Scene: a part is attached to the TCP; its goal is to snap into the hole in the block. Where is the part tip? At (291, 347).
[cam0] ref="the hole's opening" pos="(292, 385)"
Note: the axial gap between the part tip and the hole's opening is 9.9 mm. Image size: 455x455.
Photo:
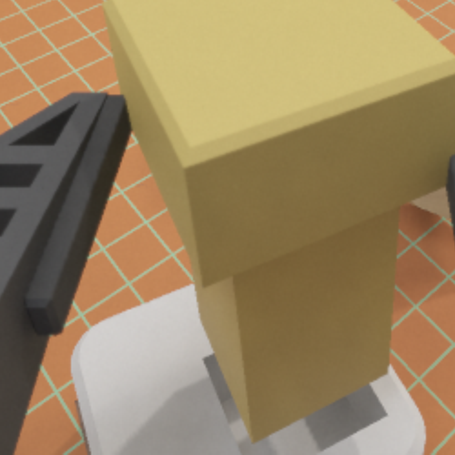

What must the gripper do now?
It's lined up and straight, so slide it straight in.
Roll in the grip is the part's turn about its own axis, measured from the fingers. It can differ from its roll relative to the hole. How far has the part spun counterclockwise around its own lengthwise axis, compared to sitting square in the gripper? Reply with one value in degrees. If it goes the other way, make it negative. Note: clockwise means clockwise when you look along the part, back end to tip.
28
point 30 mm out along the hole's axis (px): (287, 256)
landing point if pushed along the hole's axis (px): (292, 385)
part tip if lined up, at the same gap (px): (290, 347)
